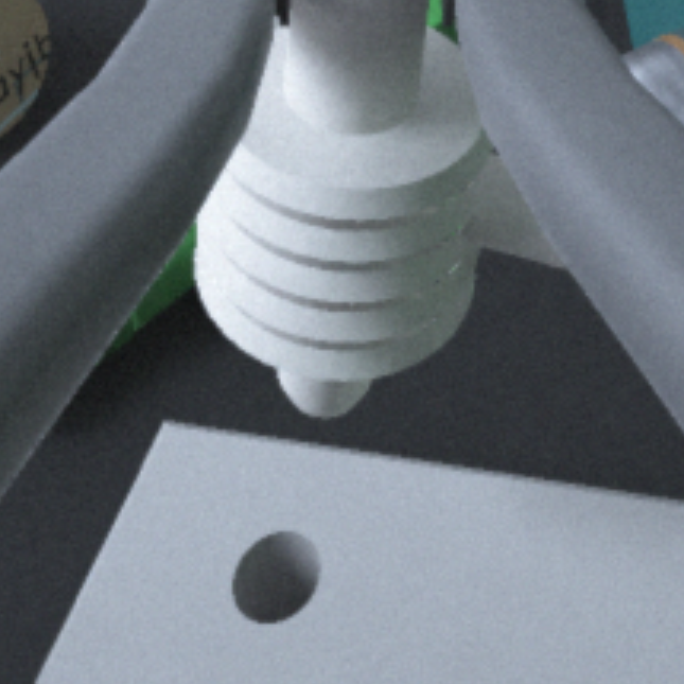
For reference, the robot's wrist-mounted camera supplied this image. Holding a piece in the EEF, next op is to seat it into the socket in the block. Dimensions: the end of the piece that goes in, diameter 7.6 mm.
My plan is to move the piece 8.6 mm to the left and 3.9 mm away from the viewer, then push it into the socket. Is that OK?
Not yet. Tilt the piece's upper end 16° to the left and 6° away from the viewer, pivoting on its lower end. Then make that move, and slide it straight in.
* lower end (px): (323, 384)
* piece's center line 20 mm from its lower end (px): (341, 189)
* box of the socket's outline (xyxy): [232, 531, 320, 623]
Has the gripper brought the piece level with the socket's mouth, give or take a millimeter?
no
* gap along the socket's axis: 21.8 mm
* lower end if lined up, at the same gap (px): (212, 394)
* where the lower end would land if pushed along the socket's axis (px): (381, 568)
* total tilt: 17°
